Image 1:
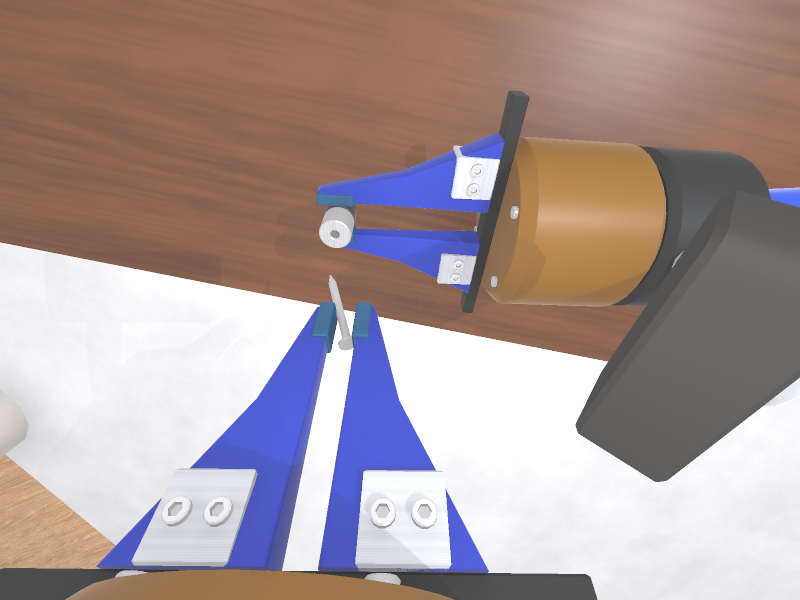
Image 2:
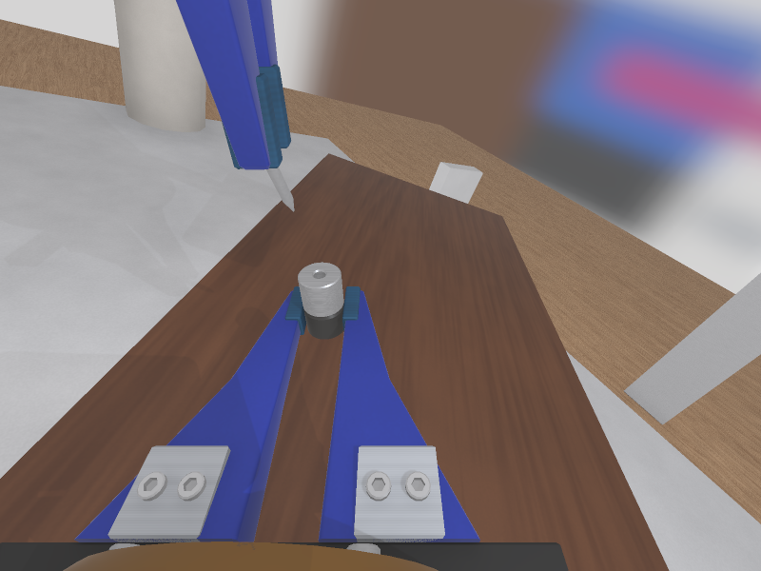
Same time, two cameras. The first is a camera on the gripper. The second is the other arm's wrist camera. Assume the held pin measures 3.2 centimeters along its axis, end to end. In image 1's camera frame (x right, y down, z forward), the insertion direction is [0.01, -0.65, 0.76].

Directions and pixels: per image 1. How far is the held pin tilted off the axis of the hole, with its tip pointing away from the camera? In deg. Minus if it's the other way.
-2

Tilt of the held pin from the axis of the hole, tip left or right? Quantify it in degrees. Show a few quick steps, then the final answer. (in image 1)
Tip at (330, 275)
30 mm back along its center line: (346, 338)
If it were straight, that would be at (314, 333)
The difference has a component of 32.7 px right
At about 3.16 px/mm, that's 32.7 / 3.16 = 10.3 mm
Its tail end leans asin(10.3 / 30) = 20° that way, so its tip points left
Answer: Left, 20 degrees

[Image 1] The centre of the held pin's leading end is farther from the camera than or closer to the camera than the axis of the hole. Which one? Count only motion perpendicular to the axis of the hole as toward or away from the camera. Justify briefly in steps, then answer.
Image 1: tip at (330, 275), hole at (334, 235)
Image 2: tip at (293, 210), hole at (319, 274)
Let g be the gap along the axis, d the offset away from image 1's camera, and s the offset to the right in image 1
s ≈ 2.5 mm
In image 1 it looks 14.9 mm out along the axis: 0.54 g + 0.84 d - 0.01 s = 14.9
In image 2 it looks 17.6 mm out along the axis: 0.8 g + 0.29 d - 0.52 s = 17.6
Solving: g = 22.4 mm, d = 3.4 mm
Answer: Farther
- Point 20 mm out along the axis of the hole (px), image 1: (326, 262)
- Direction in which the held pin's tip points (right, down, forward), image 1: [-0.30, -0.73, 0.61]
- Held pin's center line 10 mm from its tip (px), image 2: (279, 181)
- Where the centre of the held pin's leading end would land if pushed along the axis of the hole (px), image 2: (305, 276)
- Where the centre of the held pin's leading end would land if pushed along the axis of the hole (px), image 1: (338, 243)
